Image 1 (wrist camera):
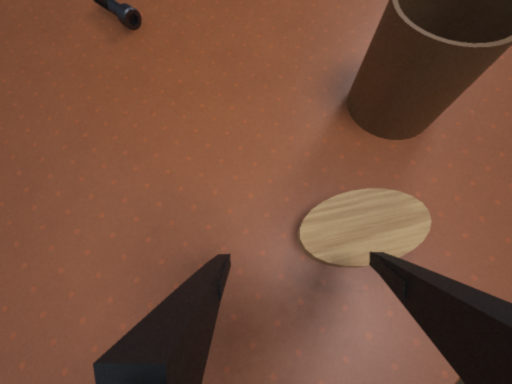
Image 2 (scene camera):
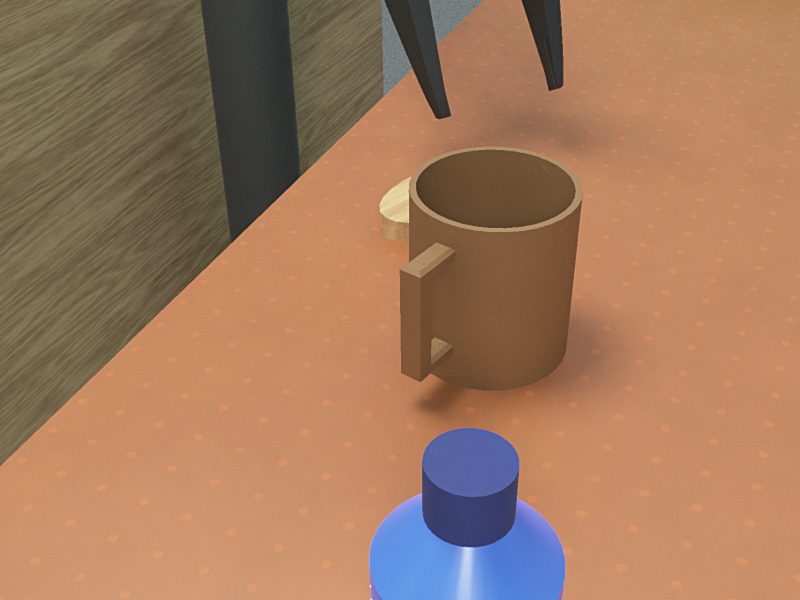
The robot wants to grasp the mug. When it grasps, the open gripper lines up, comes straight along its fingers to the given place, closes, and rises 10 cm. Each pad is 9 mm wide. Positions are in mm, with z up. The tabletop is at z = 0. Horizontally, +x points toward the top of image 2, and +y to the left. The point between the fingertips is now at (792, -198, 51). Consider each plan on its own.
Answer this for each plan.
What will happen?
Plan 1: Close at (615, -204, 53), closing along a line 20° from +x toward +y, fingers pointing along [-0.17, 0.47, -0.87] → A finger catches its edge, and pushes it aside.
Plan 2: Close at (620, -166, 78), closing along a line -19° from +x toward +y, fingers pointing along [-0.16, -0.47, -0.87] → A finger hits the mug on the way in.
